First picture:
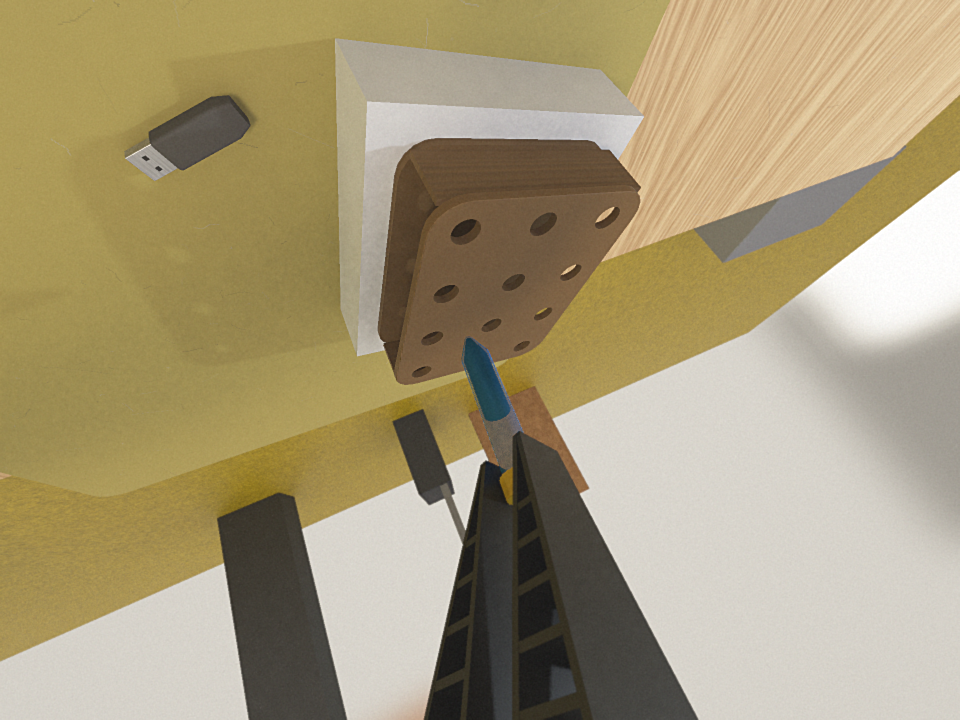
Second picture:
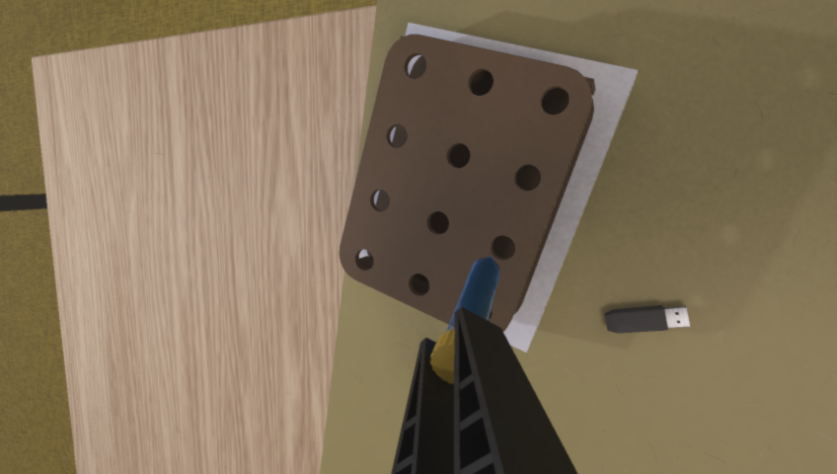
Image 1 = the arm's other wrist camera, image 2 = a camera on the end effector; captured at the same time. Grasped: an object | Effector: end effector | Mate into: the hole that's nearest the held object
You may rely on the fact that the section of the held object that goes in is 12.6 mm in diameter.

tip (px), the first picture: x=468, y=338
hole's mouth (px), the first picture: x=446, y=294
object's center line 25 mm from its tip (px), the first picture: x=484, y=381
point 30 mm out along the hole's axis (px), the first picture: x=471, y=345
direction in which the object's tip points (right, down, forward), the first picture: [-0.29, -0.73, 0.62]
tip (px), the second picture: x=489, y=259
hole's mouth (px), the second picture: x=502, y=248
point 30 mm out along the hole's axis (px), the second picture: x=487, y=258
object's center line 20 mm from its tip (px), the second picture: x=482, y=280
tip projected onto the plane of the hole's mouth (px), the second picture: x=502, y=249
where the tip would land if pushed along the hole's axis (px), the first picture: x=446, y=293

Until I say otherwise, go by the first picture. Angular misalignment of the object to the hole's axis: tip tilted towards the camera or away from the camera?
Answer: away

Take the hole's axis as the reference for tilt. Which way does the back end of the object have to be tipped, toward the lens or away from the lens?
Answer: Away from the lens

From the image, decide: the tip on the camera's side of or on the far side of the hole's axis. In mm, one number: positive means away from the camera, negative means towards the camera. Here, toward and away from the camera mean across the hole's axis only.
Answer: -1.0

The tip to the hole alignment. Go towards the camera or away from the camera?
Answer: away

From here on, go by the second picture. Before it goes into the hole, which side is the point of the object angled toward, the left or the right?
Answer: It's angled toward the left.

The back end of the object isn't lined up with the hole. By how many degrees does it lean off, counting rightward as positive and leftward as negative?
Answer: +6.1°
